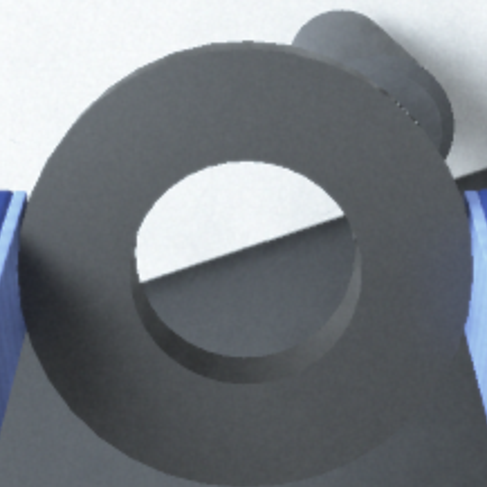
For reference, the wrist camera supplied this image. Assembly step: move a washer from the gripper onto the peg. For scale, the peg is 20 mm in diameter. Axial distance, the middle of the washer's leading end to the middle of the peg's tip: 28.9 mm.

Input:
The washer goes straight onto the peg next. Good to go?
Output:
Not yet. Move the washer 18.1 mm right and 6.4 mm up in the image. Then push it straight on.
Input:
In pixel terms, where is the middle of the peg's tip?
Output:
(382, 131)
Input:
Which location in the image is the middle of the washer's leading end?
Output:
(245, 253)
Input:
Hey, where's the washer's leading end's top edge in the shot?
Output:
(245, 40)
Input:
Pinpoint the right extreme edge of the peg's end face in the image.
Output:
(442, 131)
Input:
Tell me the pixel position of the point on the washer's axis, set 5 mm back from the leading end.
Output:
(245, 270)
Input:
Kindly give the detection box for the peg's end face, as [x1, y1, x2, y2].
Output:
[322, 72, 441, 189]
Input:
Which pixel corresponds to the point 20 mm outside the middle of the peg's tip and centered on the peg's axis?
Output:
(405, 171)
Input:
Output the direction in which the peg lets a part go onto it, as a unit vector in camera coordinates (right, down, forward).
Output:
[0.00, -0.13, 0.99]
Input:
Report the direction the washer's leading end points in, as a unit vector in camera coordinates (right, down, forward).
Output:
[-0.01, -0.13, 0.99]
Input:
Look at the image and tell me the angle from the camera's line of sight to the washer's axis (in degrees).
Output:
20
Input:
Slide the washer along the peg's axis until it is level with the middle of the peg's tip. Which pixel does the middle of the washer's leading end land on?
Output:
(245, 178)
